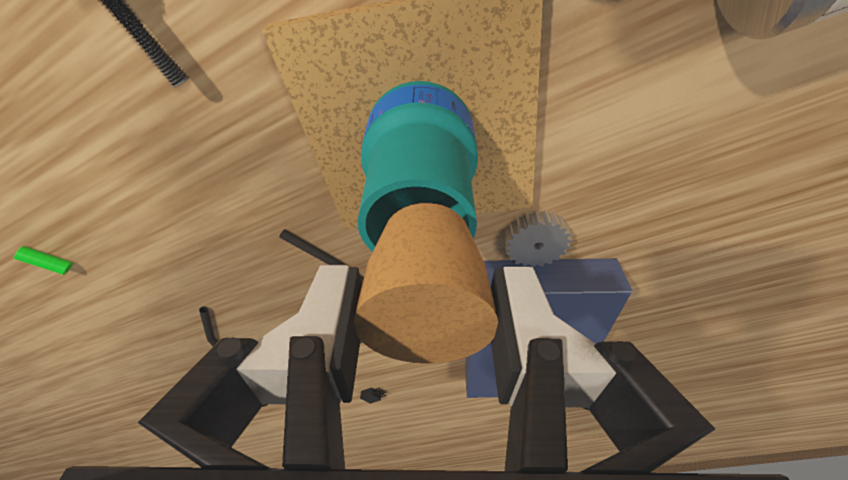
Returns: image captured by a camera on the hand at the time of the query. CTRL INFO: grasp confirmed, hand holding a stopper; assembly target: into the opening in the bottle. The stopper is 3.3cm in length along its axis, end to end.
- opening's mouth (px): (417, 228)
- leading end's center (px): (426, 235)
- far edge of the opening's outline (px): (416, 262)
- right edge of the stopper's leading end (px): (467, 236)
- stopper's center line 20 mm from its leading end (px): (426, 287)
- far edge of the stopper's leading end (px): (425, 263)
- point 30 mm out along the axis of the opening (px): (414, 303)

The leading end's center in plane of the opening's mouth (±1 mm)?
no
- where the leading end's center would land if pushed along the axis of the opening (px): (426, 220)

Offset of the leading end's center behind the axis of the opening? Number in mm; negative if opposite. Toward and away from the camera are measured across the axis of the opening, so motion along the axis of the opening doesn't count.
-3

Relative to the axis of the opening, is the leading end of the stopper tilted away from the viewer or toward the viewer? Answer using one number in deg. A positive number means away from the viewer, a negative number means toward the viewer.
0.0
